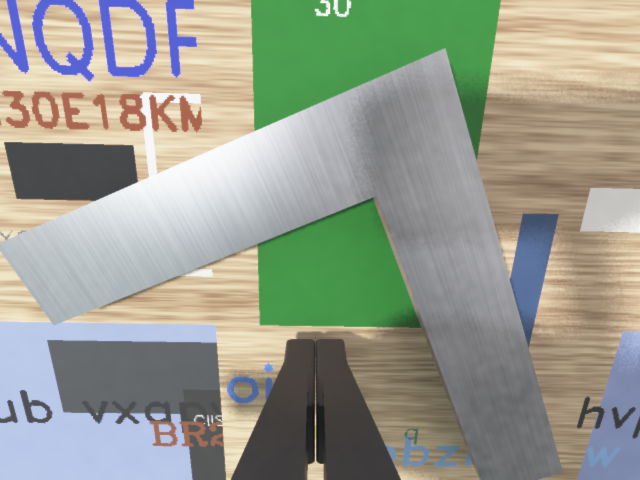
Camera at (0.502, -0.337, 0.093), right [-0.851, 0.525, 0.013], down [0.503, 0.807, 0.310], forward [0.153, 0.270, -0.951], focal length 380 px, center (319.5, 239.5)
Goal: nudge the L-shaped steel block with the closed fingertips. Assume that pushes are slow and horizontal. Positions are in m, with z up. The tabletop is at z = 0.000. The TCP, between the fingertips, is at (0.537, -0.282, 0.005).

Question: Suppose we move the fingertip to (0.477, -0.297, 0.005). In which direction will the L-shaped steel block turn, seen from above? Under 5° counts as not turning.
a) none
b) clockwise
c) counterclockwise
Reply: c
